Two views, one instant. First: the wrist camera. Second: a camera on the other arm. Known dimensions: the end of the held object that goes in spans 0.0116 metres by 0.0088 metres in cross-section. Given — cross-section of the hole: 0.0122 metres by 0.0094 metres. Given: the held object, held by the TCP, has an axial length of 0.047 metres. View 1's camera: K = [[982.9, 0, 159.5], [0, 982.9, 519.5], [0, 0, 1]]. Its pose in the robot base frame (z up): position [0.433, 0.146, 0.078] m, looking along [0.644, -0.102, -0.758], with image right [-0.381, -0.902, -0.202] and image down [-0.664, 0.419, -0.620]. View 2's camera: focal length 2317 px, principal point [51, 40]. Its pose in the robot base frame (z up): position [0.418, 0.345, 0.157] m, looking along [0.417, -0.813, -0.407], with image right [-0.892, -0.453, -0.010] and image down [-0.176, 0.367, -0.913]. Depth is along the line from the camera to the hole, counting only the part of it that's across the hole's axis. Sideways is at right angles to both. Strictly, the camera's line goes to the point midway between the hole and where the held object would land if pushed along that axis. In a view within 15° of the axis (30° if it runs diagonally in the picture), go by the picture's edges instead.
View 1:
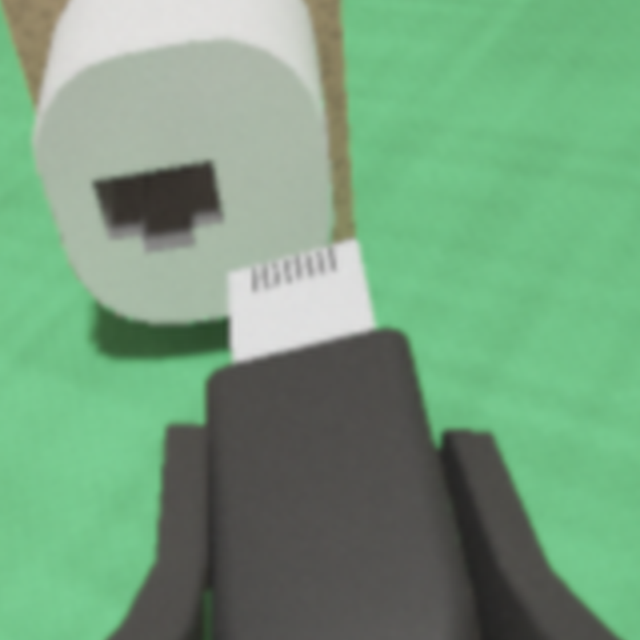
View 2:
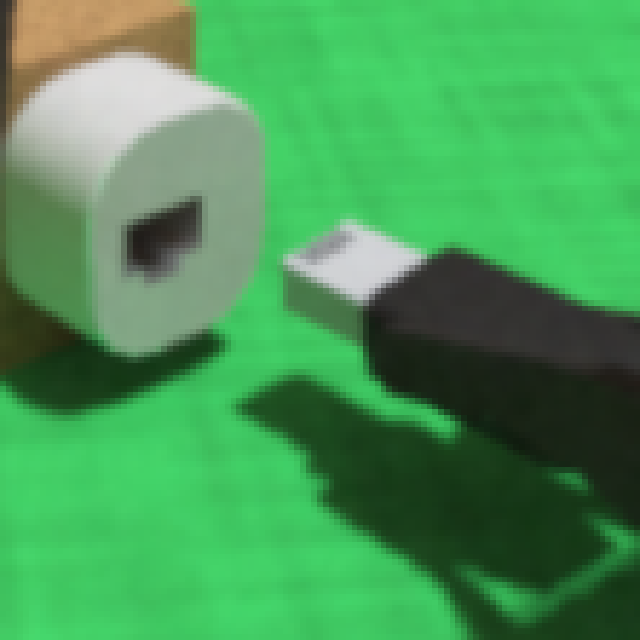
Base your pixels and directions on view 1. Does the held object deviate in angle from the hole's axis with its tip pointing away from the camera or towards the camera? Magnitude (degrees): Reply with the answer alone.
away, 2°

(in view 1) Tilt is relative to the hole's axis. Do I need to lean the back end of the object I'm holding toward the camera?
No.

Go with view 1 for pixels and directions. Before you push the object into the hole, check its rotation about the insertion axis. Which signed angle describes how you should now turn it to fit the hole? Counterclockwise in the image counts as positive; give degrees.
-7°

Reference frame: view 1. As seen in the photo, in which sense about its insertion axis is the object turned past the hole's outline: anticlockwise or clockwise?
anticlockwise

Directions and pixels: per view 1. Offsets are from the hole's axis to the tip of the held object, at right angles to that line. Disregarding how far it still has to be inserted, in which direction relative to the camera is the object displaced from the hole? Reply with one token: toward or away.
away

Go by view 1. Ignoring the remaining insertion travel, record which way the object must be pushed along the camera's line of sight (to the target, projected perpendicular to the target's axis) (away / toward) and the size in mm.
Toward, 1.0 mm
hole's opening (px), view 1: [159, 201]
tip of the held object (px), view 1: [299, 284]
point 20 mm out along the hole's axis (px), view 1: [151, 333]
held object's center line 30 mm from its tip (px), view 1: [332, 534]
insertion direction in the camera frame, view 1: [0.03, -0.78, 0.63]
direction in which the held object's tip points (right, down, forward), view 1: [0.01, -0.76, 0.65]
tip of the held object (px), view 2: [314, 263]
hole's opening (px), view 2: [163, 236]
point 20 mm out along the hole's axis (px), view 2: [278, 302]
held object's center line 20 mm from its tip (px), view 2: [442, 325]
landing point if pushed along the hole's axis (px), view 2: [243, 224]
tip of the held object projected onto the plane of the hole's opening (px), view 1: [292, 206]

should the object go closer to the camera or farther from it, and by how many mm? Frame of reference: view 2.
closer to the camera, 11.9 mm

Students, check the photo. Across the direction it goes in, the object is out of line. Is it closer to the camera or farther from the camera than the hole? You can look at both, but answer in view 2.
Farther

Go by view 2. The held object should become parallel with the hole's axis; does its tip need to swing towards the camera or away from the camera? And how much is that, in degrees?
0°
